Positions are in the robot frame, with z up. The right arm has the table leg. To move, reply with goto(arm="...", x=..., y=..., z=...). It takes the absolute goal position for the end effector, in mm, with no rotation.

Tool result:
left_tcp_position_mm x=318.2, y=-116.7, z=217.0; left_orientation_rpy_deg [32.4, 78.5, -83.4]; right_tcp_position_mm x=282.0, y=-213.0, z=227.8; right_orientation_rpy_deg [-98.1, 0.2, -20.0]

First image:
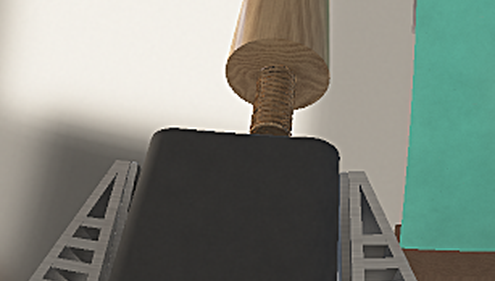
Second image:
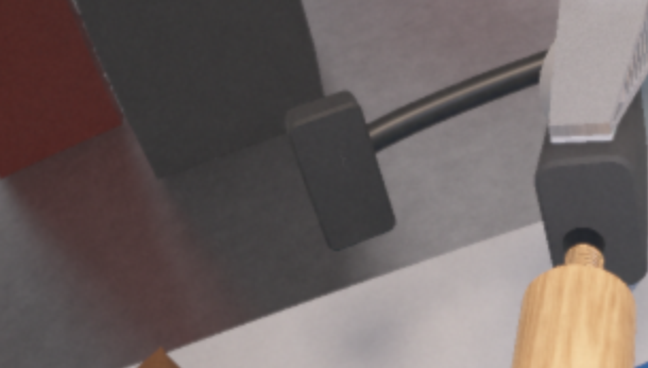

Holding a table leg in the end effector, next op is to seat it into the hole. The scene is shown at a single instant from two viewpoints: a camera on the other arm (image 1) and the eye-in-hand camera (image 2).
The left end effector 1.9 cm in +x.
goto(arm="left", x=337.2, y=-116.7, z=217.0)
